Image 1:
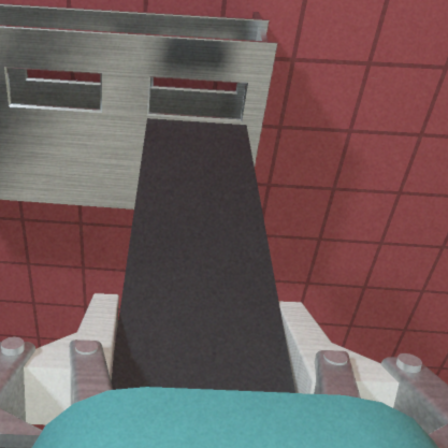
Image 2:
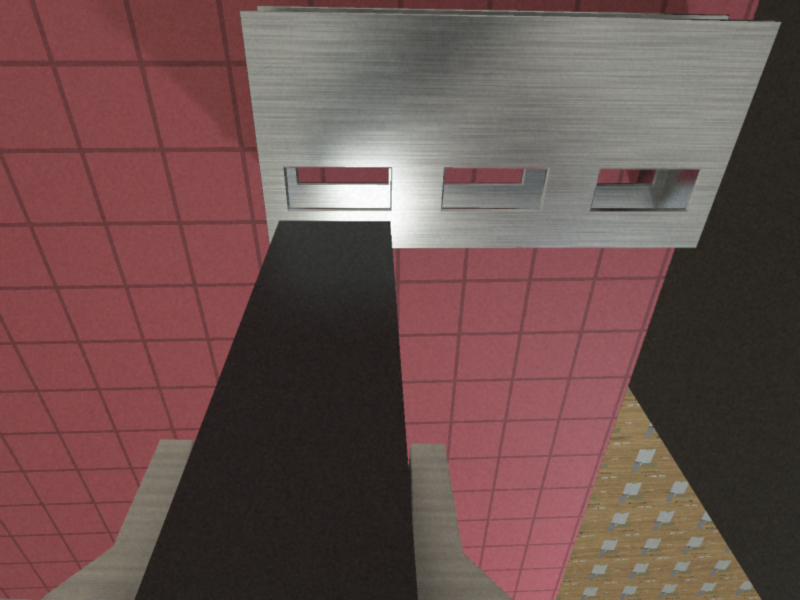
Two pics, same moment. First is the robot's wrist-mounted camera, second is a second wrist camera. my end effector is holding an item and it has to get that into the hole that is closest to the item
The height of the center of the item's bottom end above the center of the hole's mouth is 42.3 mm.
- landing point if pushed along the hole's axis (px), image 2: (341,195)
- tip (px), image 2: (336,238)
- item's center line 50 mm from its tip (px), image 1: (196,208)
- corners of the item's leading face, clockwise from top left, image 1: (147,118), (246,124), (241,155), (145,148)
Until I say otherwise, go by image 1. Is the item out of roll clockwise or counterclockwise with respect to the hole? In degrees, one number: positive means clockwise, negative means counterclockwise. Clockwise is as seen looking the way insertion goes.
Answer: 0
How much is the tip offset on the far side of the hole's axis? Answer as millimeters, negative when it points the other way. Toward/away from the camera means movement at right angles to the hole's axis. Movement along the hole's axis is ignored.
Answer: -2.7
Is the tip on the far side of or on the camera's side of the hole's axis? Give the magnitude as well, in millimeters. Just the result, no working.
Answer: camera's side, 2.7 mm
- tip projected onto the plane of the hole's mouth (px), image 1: (194,94)
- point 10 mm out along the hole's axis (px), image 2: (337,198)
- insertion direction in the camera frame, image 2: [-0.04, -0.54, 0.84]
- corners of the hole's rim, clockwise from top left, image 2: (285,168), (390,168), (390,209), (289,209)
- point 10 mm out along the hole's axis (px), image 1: (196,108)
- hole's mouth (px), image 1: (196,99)
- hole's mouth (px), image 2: (339,189)
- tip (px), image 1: (195,137)
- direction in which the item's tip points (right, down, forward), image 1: [0.07, -0.59, 0.80]
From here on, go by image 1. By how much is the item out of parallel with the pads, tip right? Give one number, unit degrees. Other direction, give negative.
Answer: 3
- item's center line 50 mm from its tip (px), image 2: (325,316)
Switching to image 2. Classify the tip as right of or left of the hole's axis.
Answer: right
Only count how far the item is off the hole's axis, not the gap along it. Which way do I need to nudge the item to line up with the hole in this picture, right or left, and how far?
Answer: Left, 1.4 mm
